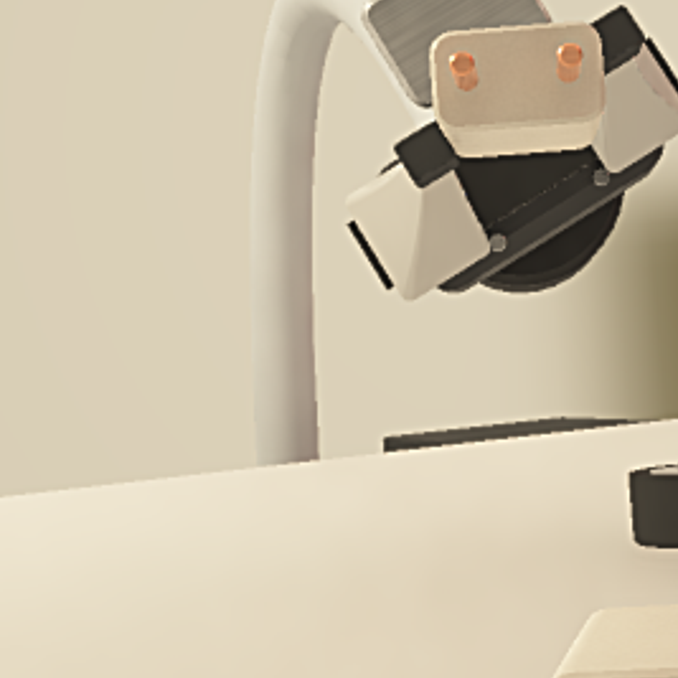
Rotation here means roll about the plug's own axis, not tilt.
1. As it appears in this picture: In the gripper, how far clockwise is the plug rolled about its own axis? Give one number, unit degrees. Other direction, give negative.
27.6

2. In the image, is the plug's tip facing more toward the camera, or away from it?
Toward
